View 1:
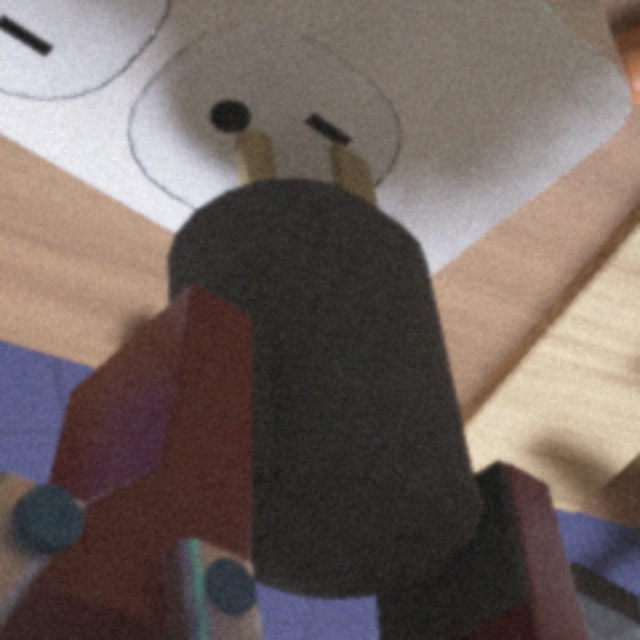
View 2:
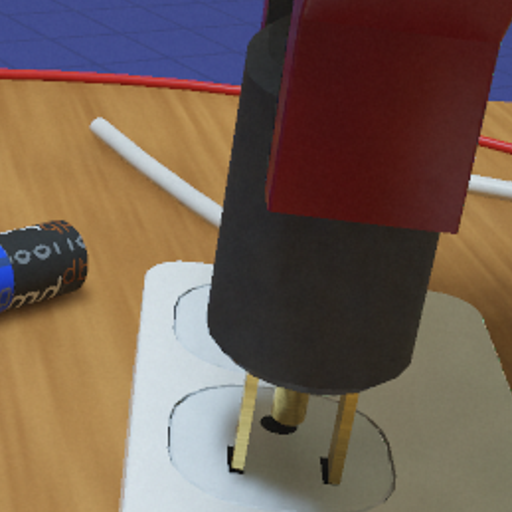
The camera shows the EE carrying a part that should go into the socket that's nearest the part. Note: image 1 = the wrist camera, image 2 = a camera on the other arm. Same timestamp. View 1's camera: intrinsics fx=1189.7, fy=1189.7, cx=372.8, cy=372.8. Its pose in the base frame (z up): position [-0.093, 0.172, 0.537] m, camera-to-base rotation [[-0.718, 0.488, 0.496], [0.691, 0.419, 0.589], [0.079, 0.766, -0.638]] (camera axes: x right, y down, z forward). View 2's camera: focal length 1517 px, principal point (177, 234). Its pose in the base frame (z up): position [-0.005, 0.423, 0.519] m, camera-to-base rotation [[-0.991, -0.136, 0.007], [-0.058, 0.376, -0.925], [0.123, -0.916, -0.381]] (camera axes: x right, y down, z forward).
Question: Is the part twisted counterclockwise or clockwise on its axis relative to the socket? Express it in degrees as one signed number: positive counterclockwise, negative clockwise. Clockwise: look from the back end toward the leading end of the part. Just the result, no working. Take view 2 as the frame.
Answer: -3
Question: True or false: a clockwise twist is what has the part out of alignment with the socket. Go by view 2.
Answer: True
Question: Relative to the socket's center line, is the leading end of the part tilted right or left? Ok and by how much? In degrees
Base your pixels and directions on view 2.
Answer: Left, 1°
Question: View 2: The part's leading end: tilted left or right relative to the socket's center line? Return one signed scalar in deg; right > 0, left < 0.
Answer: -1
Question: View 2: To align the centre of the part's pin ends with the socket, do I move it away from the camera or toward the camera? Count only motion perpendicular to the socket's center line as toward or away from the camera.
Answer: Away
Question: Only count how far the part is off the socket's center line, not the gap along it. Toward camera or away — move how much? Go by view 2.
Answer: 3 mm away from the camera.
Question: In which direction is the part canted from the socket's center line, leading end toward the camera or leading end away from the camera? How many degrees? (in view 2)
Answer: Away, 4°
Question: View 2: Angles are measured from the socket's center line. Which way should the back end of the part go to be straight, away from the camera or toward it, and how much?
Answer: Away from the camera, 4 degrees.
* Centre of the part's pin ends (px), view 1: (286, 163)
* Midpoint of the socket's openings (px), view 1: (266, 140)
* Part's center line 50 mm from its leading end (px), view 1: (330, 492)
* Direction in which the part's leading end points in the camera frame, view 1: [-0.13, -0.79, 0.60]
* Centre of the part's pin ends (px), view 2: (286, 442)
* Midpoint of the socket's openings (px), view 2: (280, 445)
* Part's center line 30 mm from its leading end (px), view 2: (324, 245)
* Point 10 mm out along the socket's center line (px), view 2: (291, 381)
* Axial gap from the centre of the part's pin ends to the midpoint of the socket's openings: 2 mm
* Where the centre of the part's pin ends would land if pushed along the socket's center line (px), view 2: (284, 457)
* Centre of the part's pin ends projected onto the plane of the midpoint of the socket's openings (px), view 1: (285, 151)
